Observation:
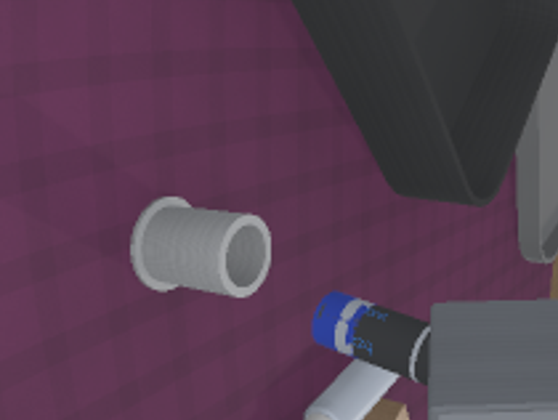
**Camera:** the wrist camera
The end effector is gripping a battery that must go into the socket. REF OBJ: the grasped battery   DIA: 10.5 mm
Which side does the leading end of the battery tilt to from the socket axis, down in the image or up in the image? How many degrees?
up, 7°
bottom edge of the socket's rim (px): [240, 287]
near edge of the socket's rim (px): [226, 251]
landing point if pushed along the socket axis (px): [230, 297]
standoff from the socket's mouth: 24.1 mm
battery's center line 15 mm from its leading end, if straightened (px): [397, 332]
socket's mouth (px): [246, 256]
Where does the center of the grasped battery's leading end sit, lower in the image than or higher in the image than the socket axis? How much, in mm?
lower, 8.9 mm
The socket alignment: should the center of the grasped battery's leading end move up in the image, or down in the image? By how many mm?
up, 8.9 mm
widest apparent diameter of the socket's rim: 63 px
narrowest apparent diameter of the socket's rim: 39 px
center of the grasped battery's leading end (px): [327, 317]
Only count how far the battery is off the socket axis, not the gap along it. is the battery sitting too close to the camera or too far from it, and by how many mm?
too close to the camera, 2.8 mm
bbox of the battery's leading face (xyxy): [311, 291, 343, 342]
